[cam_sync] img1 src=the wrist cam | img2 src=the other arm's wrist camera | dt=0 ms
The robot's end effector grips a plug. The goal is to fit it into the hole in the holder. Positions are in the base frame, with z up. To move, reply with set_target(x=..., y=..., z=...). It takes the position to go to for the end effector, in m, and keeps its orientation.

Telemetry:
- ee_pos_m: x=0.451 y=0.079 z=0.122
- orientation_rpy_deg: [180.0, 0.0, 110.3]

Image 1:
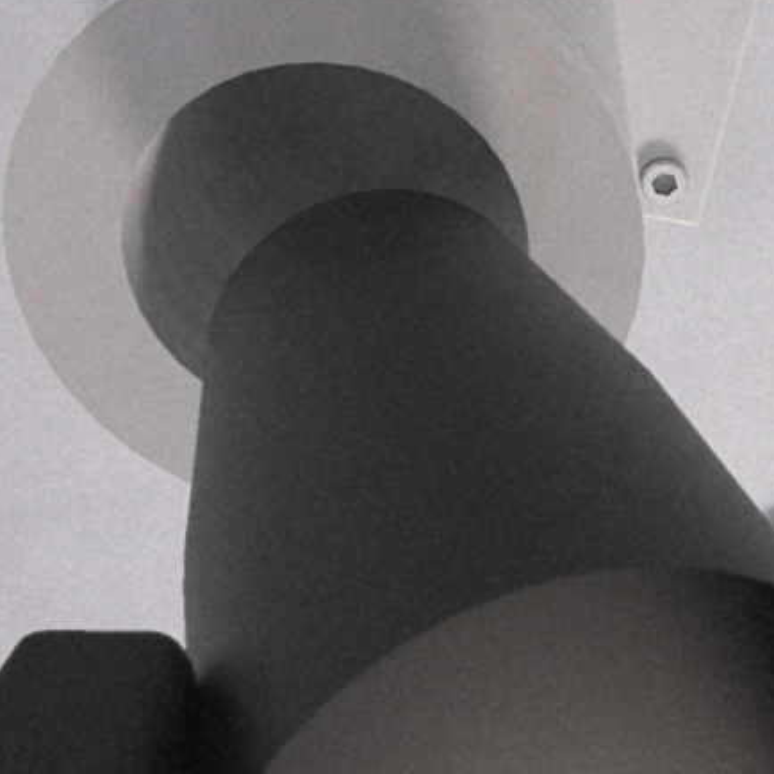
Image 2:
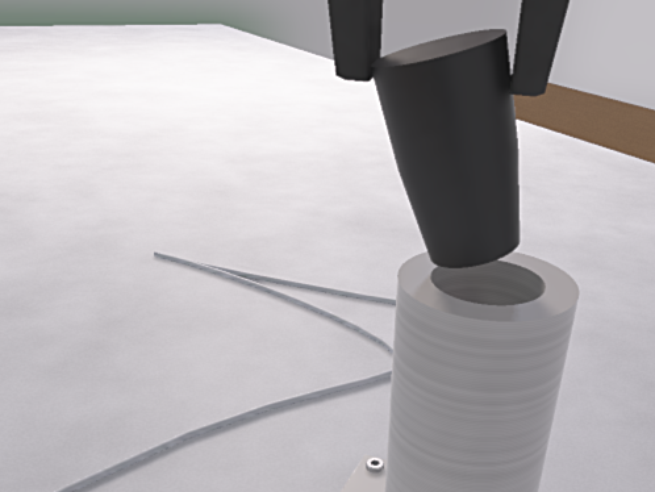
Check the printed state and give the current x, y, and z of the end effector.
x=0.451 y=0.079 z=0.122

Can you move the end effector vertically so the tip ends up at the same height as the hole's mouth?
set_target(x=0.451, y=0.079, z=0.117)
